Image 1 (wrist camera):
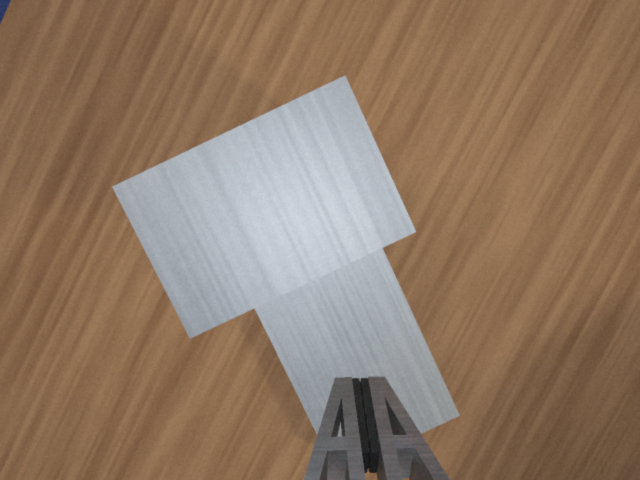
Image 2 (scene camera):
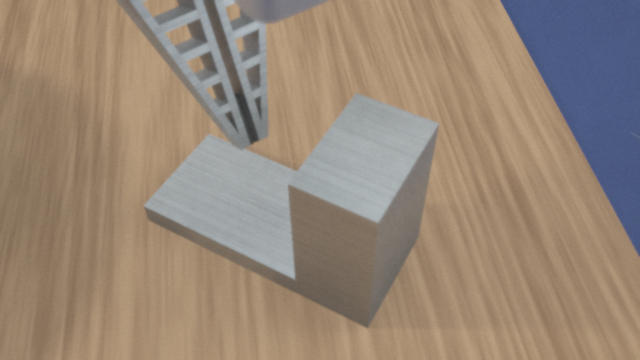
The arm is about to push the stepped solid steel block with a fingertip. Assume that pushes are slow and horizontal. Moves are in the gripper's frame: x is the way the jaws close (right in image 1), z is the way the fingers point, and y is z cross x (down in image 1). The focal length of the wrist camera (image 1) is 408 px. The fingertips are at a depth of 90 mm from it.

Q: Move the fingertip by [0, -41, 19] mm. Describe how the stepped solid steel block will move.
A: It slides, and turns counterclockwise by about 20° (seen from above).
